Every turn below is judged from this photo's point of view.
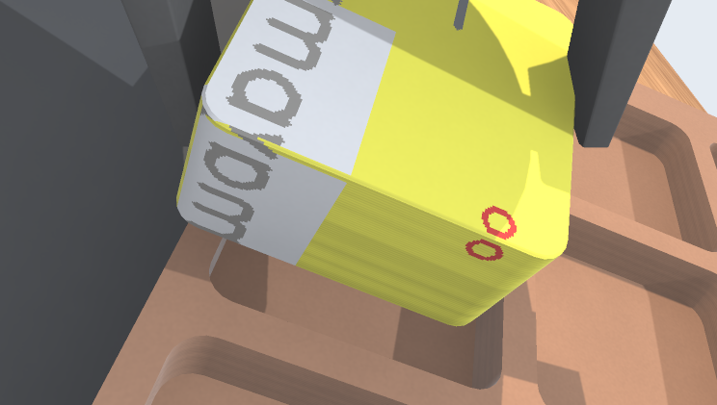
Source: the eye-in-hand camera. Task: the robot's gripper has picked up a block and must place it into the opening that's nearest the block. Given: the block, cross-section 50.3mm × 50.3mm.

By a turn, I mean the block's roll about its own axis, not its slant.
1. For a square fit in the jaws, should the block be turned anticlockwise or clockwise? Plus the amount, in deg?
12.8° anticlockwise

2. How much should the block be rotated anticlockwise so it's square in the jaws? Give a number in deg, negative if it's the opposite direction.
12.8
